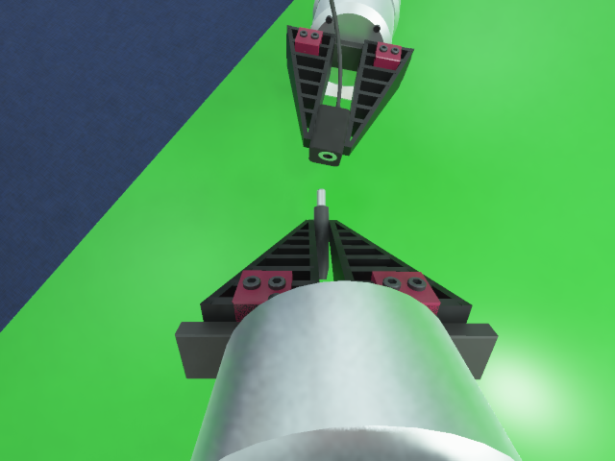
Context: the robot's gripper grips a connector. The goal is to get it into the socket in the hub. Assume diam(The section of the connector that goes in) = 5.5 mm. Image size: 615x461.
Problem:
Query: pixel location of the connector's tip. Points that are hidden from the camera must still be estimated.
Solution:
(321, 189)
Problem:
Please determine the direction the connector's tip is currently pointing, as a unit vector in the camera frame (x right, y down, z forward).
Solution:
[0.01, -0.98, 0.17]
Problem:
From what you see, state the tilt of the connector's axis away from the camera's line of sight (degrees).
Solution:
72°
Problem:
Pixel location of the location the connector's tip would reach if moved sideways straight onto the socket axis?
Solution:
(320, 190)
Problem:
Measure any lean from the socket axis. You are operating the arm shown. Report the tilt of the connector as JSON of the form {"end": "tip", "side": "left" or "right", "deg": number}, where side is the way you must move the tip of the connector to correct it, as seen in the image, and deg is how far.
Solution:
{"end": "tip", "side": "right", "deg": 11}
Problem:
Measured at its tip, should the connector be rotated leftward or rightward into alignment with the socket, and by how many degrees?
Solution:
Rightward, 11°
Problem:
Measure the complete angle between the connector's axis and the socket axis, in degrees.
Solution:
11°
